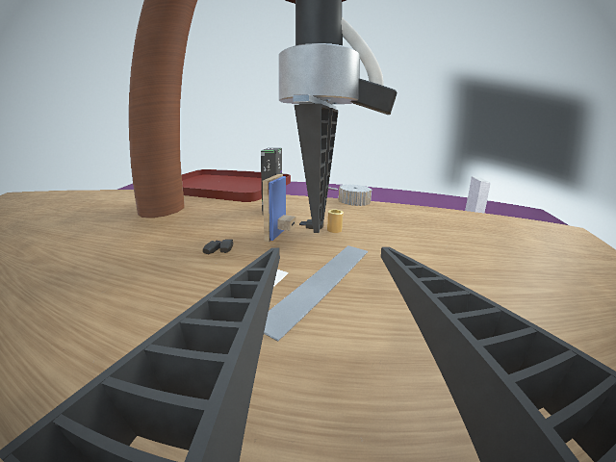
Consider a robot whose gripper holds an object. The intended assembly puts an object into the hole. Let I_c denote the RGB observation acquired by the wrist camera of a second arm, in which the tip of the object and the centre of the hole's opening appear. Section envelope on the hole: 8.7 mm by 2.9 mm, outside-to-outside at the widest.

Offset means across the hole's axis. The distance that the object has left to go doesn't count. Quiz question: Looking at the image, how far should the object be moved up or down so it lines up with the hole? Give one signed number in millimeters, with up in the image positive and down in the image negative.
-1.7 mm

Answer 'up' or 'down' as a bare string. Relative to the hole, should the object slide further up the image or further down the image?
down

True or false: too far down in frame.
False
